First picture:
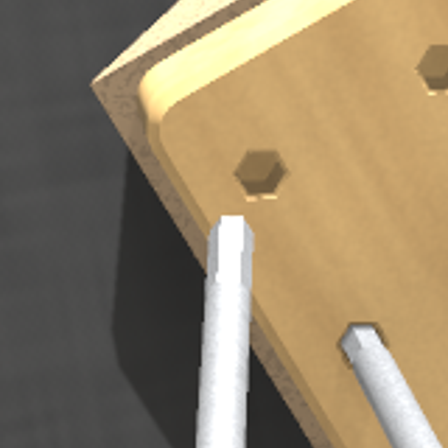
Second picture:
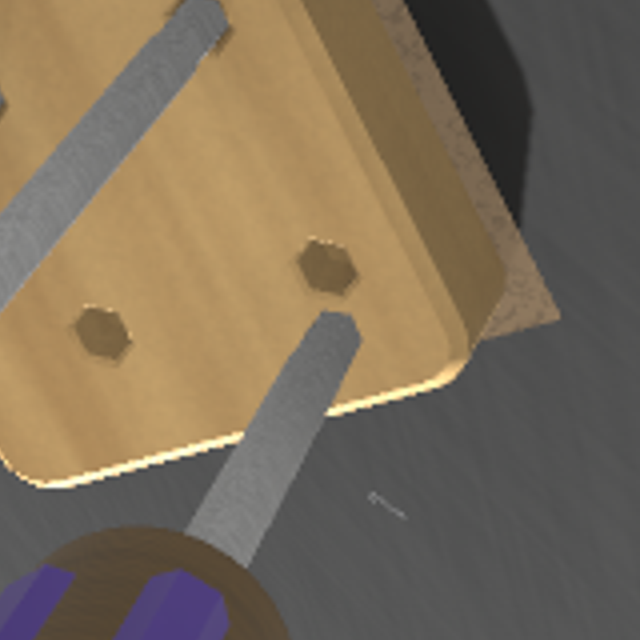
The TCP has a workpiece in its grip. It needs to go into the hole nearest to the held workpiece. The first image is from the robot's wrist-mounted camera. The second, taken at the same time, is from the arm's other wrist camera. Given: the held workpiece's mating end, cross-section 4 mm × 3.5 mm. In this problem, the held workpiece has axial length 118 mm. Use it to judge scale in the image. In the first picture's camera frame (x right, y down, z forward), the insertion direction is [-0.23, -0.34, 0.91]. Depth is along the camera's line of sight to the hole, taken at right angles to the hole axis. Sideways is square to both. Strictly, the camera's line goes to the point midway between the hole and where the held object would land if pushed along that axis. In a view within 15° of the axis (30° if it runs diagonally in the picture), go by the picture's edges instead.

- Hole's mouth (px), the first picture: (261, 174)
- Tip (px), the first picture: (231, 231)
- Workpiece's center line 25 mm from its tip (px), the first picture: (222, 408)
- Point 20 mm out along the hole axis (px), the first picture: (296, 242)
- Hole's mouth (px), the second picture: (325, 270)
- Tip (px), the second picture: (334, 335)
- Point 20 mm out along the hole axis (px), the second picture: (226, 418)
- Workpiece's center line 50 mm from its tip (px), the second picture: (203, 571)
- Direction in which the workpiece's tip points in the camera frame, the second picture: [0.15, -0.08, 0.99]
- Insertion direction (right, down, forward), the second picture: [0.33, -0.36, 0.87]
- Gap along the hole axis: 10.5 mm
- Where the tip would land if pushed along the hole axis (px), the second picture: (383, 260)
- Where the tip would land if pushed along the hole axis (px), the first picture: (215, 195)
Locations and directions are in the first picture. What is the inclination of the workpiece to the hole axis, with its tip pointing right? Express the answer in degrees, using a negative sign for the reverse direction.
16
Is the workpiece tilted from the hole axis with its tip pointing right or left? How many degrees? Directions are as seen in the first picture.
Right, 16°
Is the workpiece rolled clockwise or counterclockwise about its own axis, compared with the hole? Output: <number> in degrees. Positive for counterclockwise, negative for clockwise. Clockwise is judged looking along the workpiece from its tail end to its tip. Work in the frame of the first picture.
0
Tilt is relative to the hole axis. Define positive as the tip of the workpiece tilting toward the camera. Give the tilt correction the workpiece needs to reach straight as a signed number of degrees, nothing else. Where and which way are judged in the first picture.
-12
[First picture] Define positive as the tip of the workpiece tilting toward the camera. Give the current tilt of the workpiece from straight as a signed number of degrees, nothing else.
12
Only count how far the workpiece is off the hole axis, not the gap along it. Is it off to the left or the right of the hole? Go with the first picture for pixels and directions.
left
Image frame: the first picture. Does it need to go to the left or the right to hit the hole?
right
